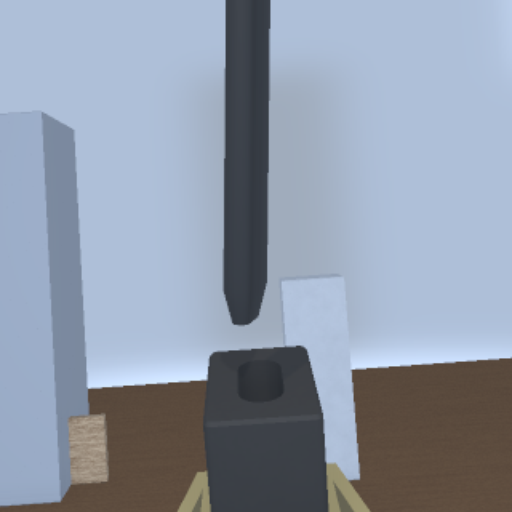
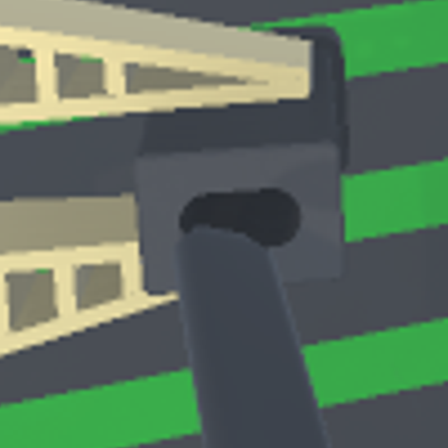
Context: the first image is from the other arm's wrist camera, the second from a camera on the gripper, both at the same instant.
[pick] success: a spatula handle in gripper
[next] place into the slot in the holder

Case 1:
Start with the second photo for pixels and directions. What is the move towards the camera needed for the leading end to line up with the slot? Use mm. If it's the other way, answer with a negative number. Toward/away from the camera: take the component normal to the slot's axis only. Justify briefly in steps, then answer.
The second photo: leading end at (219, 240), slot at (240, 220)
The first photo: leading end at (245, 319), slot at (260, 379)
Let g be the gap along the axis, d the offset away from the second photo's camera, and s the offset to the right in the second photo
s ≈ -1.7 mm
In the second photo it looks 1.8 mm out along the axis: 0.32 g + 0.95 d + 0.01 s = 1.8
In the first photo it looks 6.9 mm out along the axis: 0.89 g - 0.07 d + 0.44 s = 6.9
Solving: g = 8.5 mm, d = -1.0 mm
So: -1.0

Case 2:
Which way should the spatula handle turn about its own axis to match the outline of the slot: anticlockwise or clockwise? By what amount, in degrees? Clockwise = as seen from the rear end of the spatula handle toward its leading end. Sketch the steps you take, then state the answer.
Across its leading end, its midline runs from (189, 235) to (249, 246)
Matched to the slot, that would run from (188, 244) to (250, 236)
So it's rolled about 19° clockwise
So: anticlockwise, 19°

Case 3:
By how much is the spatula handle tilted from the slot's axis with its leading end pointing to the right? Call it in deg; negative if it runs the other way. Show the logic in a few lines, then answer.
Leading end at (219, 240)
30 mm back along its center line: (259, 412)
If it were straight, that would be at (204, 386)
The difference has a component of 58.1 px to the right
At about 14.22 px/mm, that's 58.1 / 14.22 = 4.1 mm
Its rear end leans asin(4.1 / 30) = 8° that way, so its leading end points to the left
So: -8

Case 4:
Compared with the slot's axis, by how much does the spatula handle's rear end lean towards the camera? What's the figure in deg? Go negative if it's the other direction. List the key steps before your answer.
If it were straight, the spatula handle would be seen about 20° from end-on
It's seen about 24° from end-on
Its rear end leans 24 - 20 = 4° further from the camera, so its leading end points nearer to the camera
So: -4
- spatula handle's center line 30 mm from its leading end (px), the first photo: (248, 64)
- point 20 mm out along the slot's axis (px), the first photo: (248, 220)
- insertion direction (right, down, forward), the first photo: [0.07, 0.98, 0.16]
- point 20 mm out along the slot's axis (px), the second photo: (234, 302)
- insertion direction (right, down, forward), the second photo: [-0.06, -0.14, 0.99]
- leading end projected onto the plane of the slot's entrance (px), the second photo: (222, 209)
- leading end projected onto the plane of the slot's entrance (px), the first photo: (250, 386)

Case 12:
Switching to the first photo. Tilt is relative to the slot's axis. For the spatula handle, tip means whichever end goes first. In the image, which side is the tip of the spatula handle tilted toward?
Left

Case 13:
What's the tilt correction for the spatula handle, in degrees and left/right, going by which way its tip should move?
5° right
